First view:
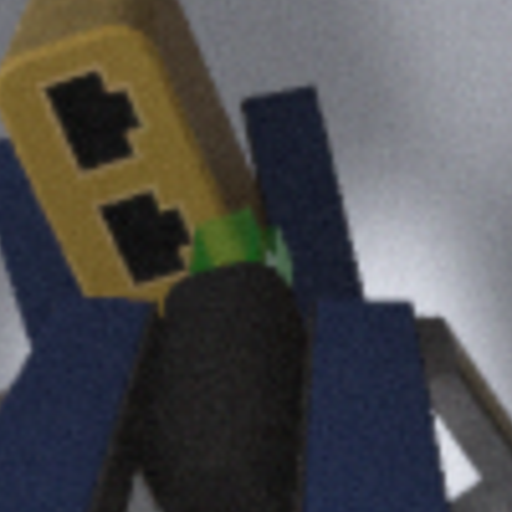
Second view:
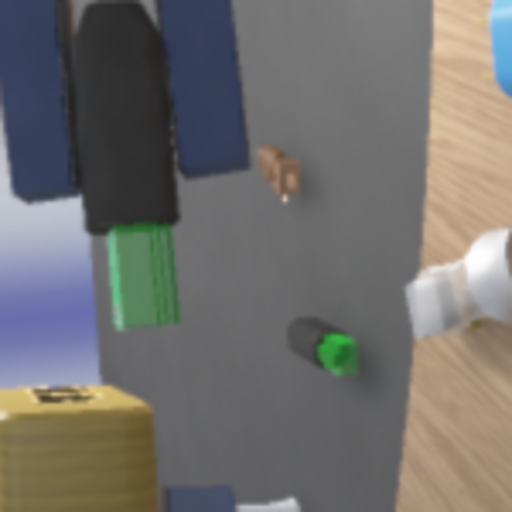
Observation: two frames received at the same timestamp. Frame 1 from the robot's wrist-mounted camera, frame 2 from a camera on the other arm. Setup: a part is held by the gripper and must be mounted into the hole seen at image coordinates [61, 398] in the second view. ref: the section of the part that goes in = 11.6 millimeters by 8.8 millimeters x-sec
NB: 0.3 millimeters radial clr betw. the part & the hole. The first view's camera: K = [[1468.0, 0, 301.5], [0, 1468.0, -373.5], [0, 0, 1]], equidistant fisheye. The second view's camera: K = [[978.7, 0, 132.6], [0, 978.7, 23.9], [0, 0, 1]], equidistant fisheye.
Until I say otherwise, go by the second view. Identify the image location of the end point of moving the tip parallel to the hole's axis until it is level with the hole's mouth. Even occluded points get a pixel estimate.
(145, 394)
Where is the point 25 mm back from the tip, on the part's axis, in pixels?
(126, 164)
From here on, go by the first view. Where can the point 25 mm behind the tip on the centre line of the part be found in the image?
(231, 365)
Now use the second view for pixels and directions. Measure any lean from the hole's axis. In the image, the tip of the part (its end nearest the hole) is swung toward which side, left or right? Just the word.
right
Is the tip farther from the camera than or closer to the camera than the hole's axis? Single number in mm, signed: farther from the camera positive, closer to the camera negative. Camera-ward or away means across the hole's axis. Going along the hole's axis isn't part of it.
0
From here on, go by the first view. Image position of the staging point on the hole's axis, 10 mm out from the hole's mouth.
(138, 276)
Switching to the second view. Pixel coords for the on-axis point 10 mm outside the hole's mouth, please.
(58, 332)
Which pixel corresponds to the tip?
(141, 327)
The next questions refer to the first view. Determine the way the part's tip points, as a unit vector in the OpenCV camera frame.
[0.00, -0.05, 1.00]
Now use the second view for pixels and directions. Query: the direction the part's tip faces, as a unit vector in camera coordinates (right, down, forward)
[0.09, 0.95, -0.31]
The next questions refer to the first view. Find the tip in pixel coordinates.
(239, 256)
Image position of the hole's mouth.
(143, 238)
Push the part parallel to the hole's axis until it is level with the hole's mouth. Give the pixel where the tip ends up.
(239, 217)
